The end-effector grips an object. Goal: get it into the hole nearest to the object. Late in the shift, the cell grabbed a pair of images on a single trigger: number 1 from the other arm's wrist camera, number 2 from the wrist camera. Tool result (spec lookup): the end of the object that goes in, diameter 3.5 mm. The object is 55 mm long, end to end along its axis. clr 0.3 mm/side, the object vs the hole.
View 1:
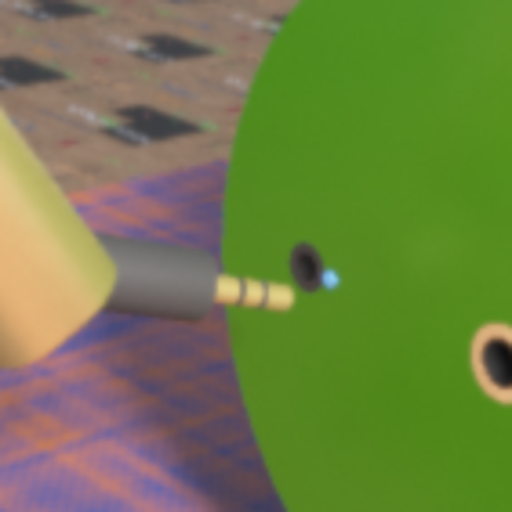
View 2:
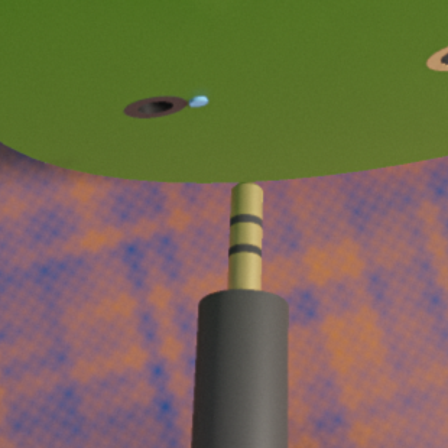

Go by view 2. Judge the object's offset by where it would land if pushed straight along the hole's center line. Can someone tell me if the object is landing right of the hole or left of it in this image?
It's landing right of it.
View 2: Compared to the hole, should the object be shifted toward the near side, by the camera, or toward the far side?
Toward the far side, 1 mm.
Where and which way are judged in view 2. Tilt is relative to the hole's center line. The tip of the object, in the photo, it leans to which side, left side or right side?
right
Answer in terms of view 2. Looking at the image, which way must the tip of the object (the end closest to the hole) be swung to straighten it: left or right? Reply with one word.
left
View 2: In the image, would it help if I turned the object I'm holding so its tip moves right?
No
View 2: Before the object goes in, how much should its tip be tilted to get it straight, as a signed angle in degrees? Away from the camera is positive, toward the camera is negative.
-16°
